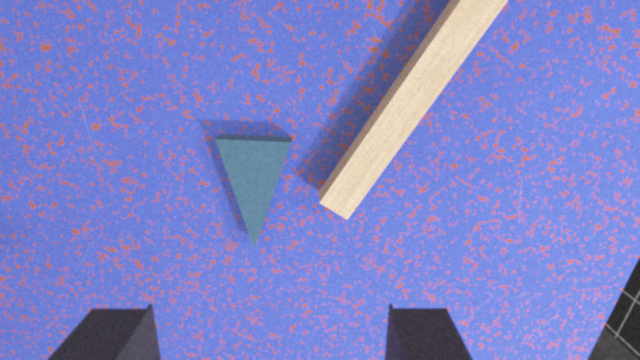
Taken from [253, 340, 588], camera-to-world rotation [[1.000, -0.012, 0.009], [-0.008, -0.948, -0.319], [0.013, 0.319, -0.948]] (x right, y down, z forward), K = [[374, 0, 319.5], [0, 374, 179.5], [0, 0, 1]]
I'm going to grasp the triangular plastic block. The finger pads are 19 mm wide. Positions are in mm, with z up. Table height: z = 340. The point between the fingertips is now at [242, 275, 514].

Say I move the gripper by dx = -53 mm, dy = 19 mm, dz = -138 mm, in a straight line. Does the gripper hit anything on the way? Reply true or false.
false

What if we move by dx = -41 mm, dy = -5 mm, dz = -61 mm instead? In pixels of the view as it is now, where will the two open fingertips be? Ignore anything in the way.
[115, 239] and [254, 239]

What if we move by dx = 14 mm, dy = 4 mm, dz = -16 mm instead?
[229, 282] and [425, 282]
